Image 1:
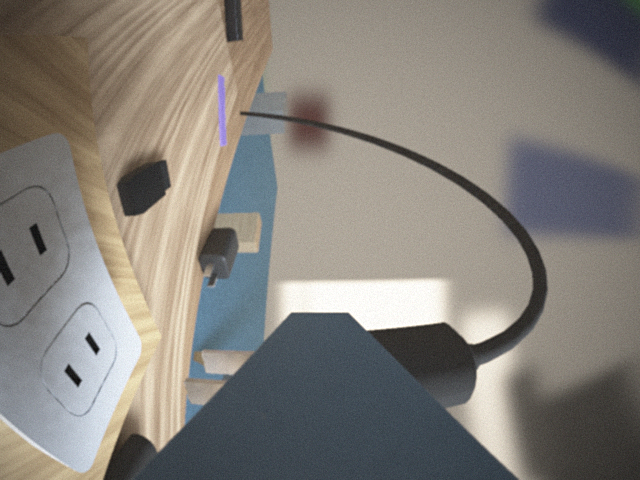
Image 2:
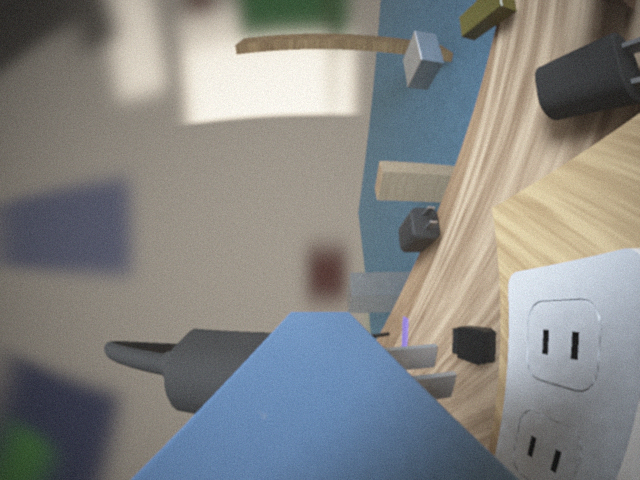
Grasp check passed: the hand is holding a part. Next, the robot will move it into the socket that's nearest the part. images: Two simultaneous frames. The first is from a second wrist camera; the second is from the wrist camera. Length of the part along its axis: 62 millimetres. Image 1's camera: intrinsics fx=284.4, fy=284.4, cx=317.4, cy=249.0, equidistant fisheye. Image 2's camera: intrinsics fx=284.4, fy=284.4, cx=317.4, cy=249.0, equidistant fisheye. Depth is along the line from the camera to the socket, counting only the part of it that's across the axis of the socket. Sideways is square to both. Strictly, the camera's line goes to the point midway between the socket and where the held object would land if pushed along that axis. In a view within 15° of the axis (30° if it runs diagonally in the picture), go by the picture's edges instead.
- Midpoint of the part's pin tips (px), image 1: x=196, y=375
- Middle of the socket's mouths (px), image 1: x=83, y=359
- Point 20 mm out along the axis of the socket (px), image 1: x=133, y=371
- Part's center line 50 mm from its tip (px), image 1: x=407, y=368
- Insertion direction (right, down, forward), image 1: [-1.00, 0.00, -0.01]
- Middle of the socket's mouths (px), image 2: x=559, y=343
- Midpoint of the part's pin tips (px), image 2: x=444, y=368
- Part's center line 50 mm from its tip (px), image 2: x=232, y=373
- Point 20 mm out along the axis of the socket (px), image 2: x=509, y=355
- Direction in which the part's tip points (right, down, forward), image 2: [1.00, -0.02, -0.05]
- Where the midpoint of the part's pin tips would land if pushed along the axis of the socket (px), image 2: x=556, y=347
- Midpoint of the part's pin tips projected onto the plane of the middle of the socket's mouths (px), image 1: x=83, y=353
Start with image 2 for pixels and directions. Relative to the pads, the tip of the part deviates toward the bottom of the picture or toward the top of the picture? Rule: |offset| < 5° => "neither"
neither
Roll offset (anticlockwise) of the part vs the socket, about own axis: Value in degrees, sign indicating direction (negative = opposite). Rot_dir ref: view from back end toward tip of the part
-20
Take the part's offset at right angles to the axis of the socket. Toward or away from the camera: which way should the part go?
Toward the camera
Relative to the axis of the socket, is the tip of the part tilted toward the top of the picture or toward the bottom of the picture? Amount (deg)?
0°
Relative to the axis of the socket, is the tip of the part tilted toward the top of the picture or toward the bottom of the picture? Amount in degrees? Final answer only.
0°
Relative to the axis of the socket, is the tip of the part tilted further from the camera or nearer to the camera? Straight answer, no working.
Nearer
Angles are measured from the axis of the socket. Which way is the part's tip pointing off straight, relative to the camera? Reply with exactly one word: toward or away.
toward
